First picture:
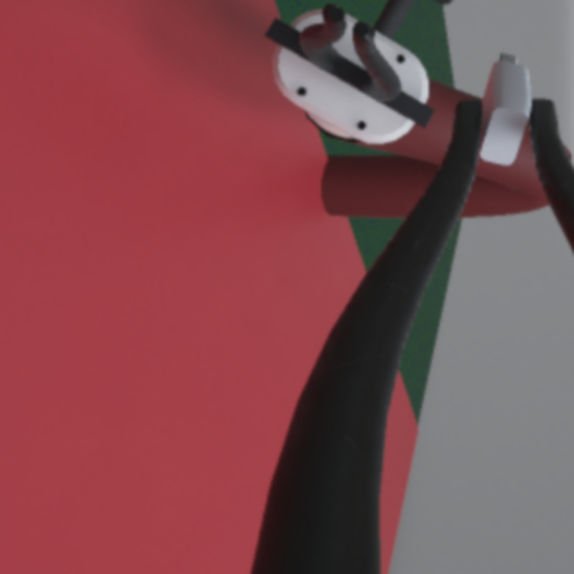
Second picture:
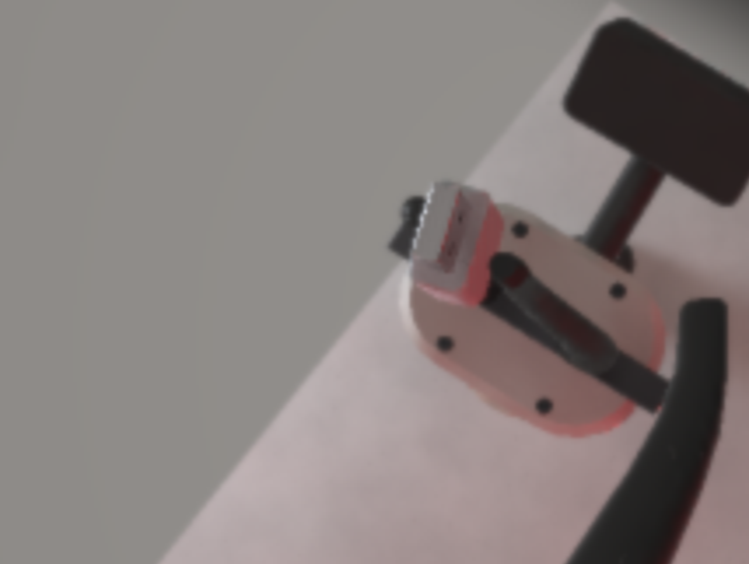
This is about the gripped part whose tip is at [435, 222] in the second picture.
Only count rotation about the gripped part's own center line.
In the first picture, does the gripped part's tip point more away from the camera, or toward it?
away
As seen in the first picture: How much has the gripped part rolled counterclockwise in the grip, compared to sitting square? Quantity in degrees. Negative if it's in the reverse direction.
-16.5
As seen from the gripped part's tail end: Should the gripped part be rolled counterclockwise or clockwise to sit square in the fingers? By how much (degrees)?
counterclockwise, 16.5 degrees
